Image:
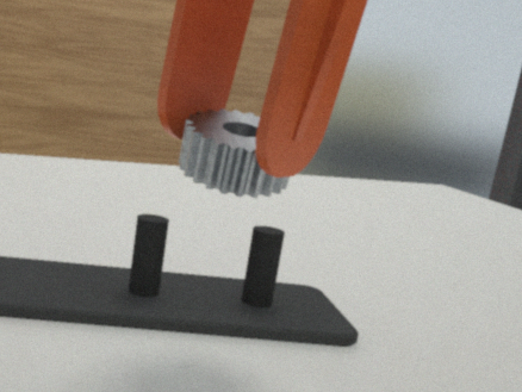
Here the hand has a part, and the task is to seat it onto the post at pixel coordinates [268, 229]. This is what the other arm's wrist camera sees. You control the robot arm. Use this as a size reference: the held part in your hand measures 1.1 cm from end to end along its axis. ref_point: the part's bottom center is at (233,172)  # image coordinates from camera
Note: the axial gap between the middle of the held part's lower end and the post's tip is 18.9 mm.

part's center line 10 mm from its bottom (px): (241,132)
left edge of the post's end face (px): (253,227)
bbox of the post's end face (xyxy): [253, 225, 284, 234]
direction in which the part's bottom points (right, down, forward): [-0.14, 0.87, 0.48]
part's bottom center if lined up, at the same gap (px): (280,162)
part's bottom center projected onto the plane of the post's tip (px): (220,250)
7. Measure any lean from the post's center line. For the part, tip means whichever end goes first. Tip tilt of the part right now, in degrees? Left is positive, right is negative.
+4°
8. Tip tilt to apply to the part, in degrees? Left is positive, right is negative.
-4°
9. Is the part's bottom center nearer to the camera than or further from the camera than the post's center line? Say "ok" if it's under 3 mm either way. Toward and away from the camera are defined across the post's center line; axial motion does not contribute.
nearer
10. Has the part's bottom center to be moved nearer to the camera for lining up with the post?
no
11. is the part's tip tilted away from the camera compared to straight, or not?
yes
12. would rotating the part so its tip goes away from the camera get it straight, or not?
no
